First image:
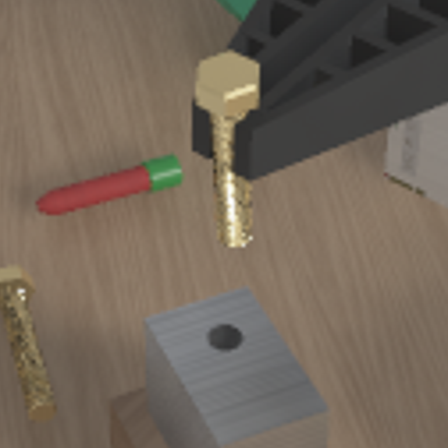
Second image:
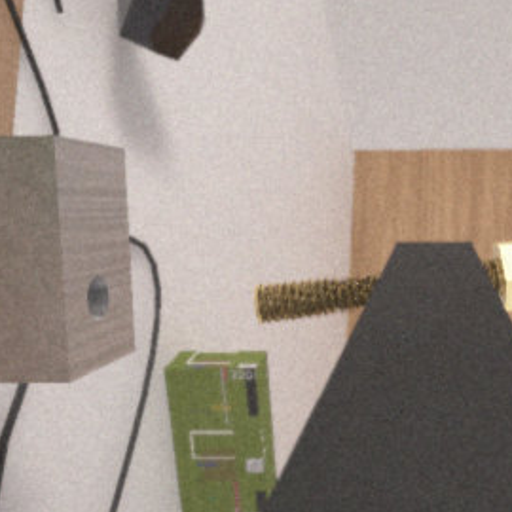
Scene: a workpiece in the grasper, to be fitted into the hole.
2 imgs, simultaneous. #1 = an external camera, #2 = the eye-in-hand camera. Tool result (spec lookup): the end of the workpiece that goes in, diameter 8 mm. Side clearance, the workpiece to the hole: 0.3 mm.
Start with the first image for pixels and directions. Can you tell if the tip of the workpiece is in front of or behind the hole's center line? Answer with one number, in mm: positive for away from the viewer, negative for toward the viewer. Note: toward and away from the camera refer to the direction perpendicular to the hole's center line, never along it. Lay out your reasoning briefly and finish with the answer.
The first image: tip at (233, 235), hole at (225, 337)
The second image: tip at (257, 304), hole at (98, 298)
Let g be the gap along the axis, d the offset away from the first image's camera, and s the offset to the right in the first image
s ≈ 1.7 mm
In the first image it looks 23.2 mm out along the axis: 0.69 g + 0.73 d = 23.2
In the second image it looks 27.5 mm out along the axis: 0.9 g - 0.14 d - 0.42 s = 27.5
Solving: g = 31.6 mm, d = 1.9 mm
Final answer: 1.9
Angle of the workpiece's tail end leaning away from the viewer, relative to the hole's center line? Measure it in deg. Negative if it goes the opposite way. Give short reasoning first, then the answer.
If it were straight, the workpiece would be seen about 47° from end-on
It's seen about 39° from end-on
Its tail end leans 47 - 39 = 8° toward the viewer, so its tip points away from the viewer
Final answer: -8
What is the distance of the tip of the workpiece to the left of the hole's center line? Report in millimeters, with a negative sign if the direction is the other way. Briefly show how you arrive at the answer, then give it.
Tip at (233, 235), hole at (225, 337)
Gap along the axis ≈ 31.7 mm
Pushed straight in, it lands at (232, 331)
Its miss has a component of 7.2 px to the right
Scale that way ≈ 4.23 px/mm
Offset = 7.2 / 4.23 = 1.7 mm
Final answer: -1.7
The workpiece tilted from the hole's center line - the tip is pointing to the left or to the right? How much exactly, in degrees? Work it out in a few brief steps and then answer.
Tip at (233, 235)
50 mm back along its center line: (228, 81)
If it were straight, that would be at (236, 60)
The difference has a component of 8.1 px to the left
At about 4.88 px/mm, that's 8.1 / 4.88 = 1.7 mm
Its tail end leans asin(1.7 / 50) = 2° that way, so its tip points to the right
Final answer: right, 2°
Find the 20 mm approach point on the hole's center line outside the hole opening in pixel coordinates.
(225, 278)
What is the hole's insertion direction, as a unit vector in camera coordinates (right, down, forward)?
[0.05, 0.75, 0.66]
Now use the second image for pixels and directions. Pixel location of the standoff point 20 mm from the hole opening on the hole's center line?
(200, 297)
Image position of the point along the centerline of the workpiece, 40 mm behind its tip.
(465, 280)
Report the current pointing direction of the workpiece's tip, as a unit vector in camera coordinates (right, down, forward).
[-0.99, 0.12, -0.05]
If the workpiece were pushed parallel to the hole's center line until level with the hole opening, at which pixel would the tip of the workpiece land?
(92, 305)
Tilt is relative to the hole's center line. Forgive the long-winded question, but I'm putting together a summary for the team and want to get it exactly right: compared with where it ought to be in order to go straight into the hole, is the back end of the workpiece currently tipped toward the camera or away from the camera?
Away
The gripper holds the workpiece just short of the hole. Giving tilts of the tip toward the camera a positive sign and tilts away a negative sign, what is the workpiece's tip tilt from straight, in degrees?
+4°
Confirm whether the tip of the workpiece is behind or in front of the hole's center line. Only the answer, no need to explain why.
in front
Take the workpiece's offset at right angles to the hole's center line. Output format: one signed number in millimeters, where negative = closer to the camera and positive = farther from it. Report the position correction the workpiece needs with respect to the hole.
2.2
